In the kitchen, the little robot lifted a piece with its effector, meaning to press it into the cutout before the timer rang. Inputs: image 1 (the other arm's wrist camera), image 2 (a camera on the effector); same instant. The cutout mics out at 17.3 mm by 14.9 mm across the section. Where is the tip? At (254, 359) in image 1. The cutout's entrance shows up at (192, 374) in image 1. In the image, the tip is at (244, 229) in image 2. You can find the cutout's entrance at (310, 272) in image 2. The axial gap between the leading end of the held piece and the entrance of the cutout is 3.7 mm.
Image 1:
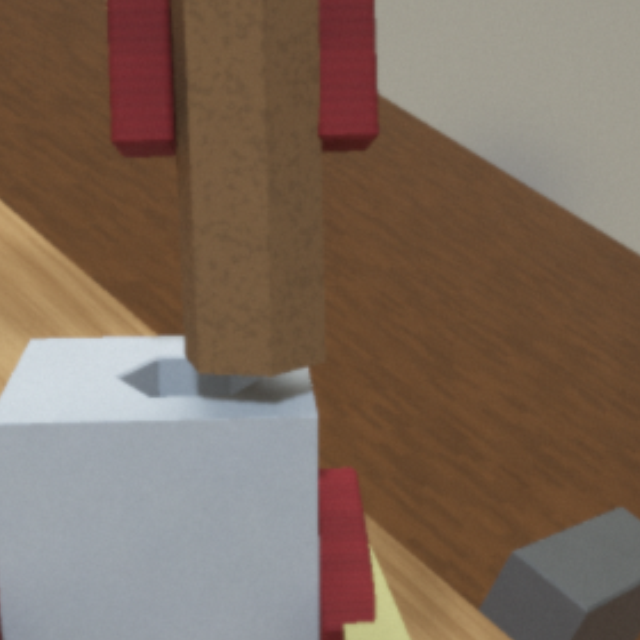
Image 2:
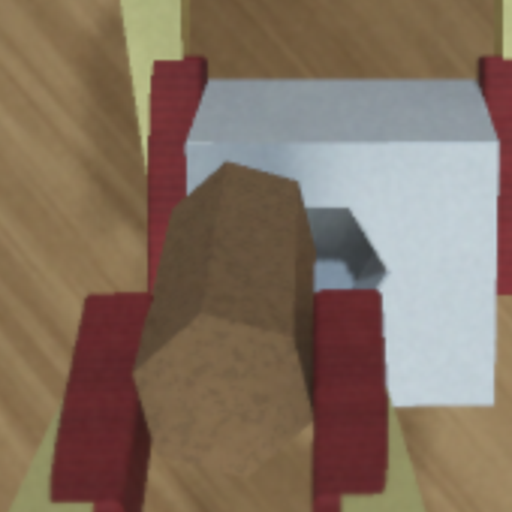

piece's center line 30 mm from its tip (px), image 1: (245, 84)
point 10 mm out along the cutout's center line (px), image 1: (189, 291)
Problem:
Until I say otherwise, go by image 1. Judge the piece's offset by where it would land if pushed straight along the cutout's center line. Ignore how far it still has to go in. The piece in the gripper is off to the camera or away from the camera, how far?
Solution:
To the camera, 6.5 mm.
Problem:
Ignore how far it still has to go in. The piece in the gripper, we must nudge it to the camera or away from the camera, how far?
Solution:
Away from the camera, 6.5 mm.
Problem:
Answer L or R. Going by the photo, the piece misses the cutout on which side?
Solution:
R
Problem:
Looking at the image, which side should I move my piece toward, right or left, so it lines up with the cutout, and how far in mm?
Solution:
Left, 7.1 mm
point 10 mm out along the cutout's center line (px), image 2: (308, 303)
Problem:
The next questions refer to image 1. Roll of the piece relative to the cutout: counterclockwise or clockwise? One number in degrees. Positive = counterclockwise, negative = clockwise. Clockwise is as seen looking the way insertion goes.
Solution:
-17
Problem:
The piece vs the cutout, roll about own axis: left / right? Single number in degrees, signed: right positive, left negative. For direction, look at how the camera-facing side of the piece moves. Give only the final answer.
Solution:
-17
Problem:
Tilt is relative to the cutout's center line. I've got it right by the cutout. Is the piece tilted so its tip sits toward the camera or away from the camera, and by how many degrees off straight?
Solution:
Tip toward the camera, 4°
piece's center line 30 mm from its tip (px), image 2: (230, 347)
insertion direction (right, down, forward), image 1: [0.01, 0.96, 0.27]
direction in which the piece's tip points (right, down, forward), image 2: [-0.08, -0.29, 0.95]
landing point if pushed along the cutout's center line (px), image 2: (246, 218)
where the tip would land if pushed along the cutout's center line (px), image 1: (254, 391)
